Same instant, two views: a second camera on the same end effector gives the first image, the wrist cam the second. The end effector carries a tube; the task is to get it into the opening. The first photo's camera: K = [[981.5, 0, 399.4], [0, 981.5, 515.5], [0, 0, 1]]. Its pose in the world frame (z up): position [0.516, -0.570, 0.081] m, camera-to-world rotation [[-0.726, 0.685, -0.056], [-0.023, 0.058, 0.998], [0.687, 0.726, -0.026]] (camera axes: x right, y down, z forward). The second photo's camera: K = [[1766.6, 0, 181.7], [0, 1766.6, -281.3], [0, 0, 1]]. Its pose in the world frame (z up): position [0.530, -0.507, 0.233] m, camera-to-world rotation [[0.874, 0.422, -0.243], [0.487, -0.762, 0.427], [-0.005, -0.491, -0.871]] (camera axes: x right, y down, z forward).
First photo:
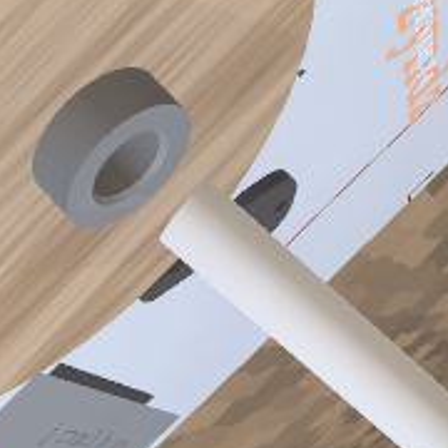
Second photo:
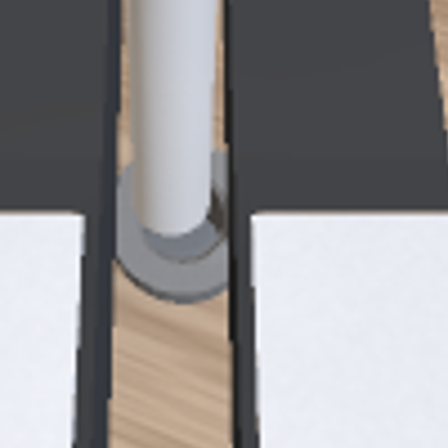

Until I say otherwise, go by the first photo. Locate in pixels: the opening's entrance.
[131, 168]
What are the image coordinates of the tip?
[184, 210]
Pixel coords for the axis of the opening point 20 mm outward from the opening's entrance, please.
[255, 300]
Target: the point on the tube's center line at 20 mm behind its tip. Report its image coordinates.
[325, 333]
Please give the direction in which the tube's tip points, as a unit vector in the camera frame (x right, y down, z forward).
[-0.75, -0.62, -0.23]
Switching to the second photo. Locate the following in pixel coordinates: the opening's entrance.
[183, 215]
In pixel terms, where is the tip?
[171, 200]
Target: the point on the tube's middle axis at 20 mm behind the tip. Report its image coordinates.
[171, 97]
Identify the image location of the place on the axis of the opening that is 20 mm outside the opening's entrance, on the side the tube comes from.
[182, 168]
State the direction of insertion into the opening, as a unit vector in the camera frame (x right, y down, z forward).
[0.01, 0.49, 0.87]
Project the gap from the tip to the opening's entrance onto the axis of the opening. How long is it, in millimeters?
7.8 mm
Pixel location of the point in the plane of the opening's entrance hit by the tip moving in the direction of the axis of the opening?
[171, 217]
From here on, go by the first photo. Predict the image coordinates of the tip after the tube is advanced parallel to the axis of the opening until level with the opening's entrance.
[136, 159]
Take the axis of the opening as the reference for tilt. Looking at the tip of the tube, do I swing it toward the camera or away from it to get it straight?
Away
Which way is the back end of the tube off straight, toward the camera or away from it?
Away from the camera, by 15.3°.
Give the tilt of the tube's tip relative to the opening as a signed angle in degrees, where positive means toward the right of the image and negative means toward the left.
-5.8°
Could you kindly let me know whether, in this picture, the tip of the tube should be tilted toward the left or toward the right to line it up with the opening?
The tip should be tilted toward the right.
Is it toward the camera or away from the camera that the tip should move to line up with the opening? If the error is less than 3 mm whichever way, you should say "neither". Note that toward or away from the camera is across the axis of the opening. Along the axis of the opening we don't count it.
neither
